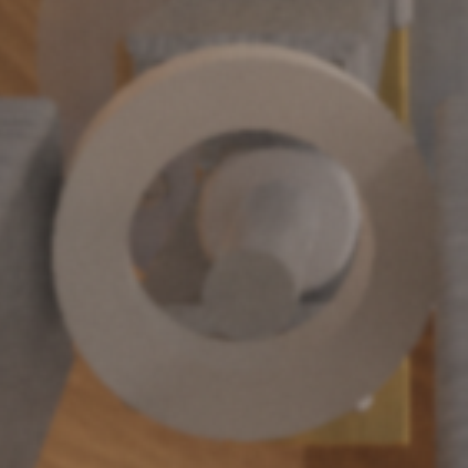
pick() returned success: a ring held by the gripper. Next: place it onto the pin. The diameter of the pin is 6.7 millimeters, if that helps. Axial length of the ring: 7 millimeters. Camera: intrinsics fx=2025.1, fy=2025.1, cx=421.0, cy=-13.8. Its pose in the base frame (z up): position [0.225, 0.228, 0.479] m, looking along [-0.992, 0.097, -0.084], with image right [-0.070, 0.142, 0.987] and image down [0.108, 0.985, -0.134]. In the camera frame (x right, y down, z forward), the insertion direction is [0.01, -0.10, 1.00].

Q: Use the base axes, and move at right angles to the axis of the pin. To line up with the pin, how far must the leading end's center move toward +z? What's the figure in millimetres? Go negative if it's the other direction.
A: -0.6
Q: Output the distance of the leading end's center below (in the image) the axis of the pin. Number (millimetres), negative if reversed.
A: -5.4
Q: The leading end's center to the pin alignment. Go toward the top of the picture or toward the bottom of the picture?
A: Down
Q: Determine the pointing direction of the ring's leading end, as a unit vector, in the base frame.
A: [-0.98, -0.02, -0.22]
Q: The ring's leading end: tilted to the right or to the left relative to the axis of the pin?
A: Left
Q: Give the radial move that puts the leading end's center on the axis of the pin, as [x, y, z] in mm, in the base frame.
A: [0.0, 5.4, -0.6]
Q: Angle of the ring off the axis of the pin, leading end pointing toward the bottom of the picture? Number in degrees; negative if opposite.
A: -0.1
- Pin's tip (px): (250, 295)
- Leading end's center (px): (243, 227)
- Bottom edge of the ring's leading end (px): (245, 407)
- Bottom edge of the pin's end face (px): (250, 342)
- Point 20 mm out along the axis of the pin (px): (220, 378)
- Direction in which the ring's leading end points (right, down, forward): [-0.15, -0.10, 0.98]
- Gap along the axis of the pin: 2.1 mm
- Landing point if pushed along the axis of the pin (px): (246, 220)
